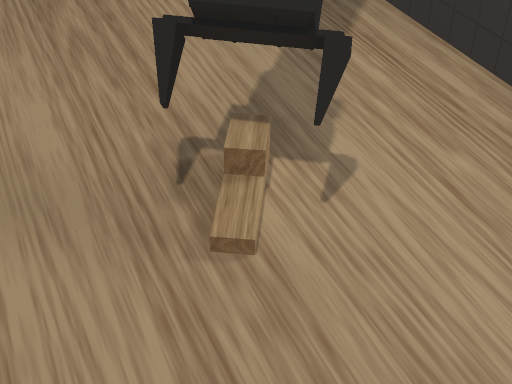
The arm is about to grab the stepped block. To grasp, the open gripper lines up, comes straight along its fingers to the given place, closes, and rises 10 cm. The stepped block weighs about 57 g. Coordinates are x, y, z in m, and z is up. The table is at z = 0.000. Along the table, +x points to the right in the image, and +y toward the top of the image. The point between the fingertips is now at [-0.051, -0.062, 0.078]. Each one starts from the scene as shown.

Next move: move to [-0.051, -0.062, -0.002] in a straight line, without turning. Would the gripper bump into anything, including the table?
Yes.

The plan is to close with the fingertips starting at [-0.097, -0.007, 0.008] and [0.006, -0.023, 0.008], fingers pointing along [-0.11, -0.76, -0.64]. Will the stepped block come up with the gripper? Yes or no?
Yes

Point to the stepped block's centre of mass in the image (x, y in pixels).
[244, 171]

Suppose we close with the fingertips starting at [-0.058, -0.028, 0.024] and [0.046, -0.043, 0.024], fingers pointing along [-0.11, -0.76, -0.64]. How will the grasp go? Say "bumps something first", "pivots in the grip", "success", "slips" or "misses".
bumps something first

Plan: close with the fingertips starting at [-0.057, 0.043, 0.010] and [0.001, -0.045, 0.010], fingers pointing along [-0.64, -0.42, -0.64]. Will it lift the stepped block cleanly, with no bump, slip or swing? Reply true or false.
false

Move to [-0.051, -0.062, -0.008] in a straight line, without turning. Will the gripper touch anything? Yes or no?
Yes
